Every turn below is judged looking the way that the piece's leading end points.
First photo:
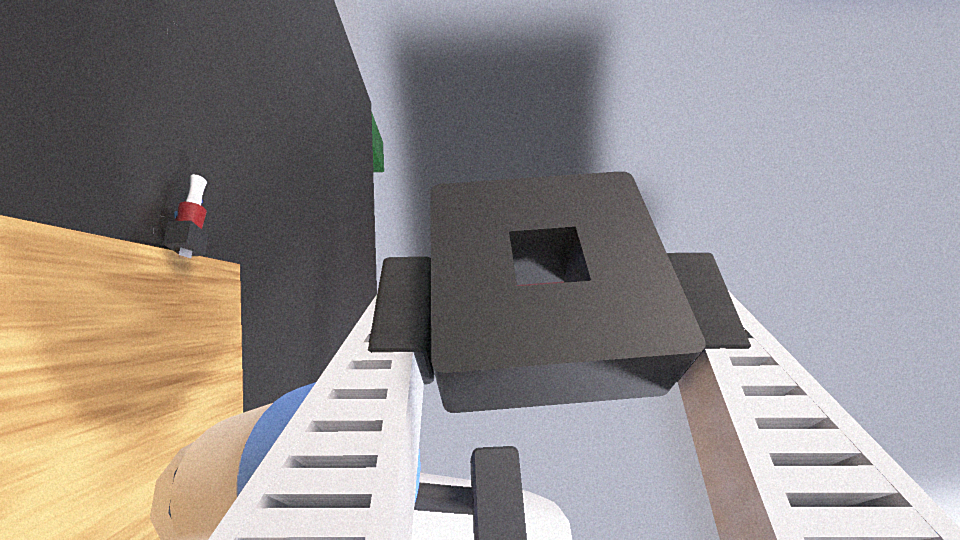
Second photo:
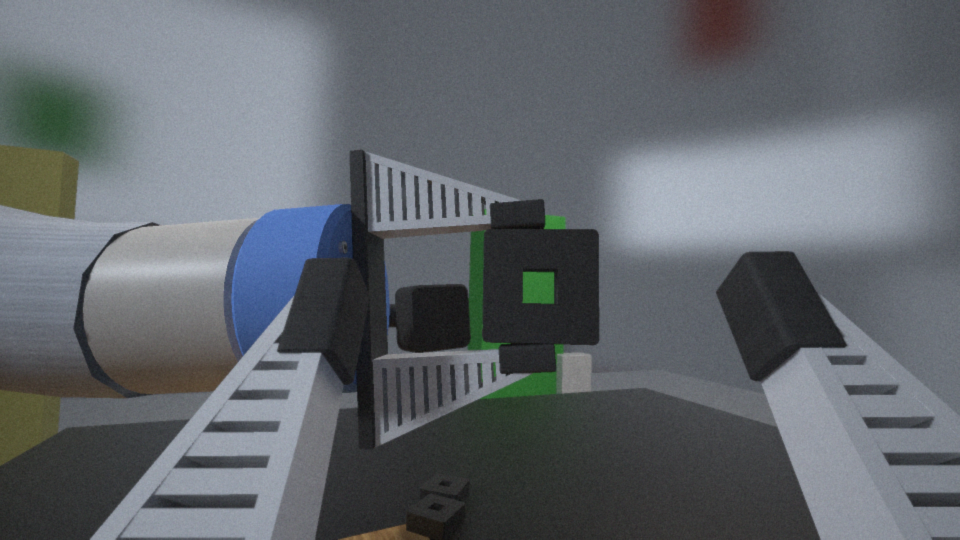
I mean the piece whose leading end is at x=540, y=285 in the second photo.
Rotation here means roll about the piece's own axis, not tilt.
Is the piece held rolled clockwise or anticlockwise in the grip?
anticlockwise
